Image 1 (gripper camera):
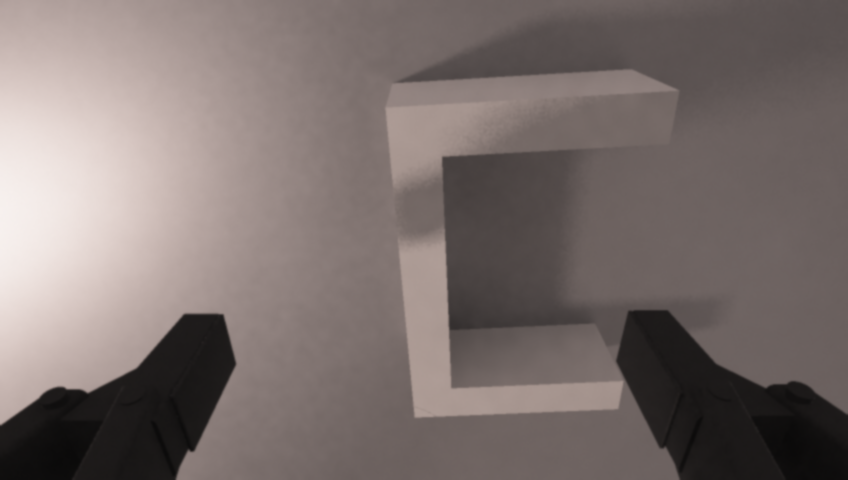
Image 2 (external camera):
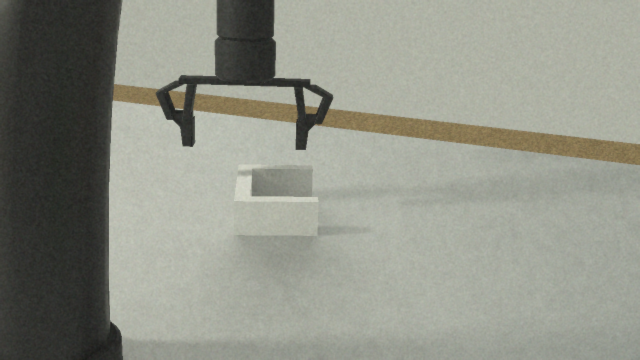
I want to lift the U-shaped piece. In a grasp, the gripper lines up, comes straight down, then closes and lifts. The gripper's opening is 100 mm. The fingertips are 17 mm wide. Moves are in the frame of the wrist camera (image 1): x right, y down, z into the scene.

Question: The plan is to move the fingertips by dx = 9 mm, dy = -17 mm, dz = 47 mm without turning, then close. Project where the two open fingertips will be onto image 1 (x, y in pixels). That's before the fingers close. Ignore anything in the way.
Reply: [310, 264] and [592, 262]

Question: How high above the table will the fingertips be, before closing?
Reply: 18 mm

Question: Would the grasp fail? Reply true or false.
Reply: false

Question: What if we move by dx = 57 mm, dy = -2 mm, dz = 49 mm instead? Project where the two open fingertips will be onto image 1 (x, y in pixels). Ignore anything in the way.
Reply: [444, 306] and [723, 304]

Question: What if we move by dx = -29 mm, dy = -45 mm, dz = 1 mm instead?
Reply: [122, 163] and [508, 159]

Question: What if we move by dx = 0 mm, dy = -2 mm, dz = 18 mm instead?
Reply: [255, 320] and [595, 317]

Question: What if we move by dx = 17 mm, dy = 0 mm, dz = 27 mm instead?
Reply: [320, 321] and [641, 319]

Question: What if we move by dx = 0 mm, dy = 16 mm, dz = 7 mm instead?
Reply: [240, 395] and [611, 392]
